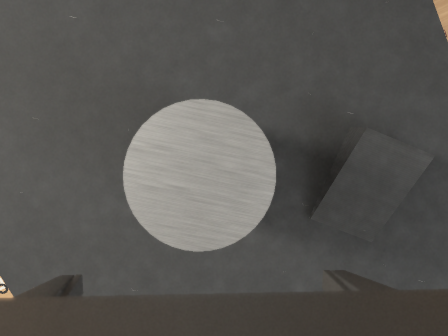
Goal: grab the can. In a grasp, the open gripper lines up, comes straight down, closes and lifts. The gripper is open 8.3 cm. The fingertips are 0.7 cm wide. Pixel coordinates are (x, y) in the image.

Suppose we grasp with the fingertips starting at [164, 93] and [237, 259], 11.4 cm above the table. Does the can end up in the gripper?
Yes
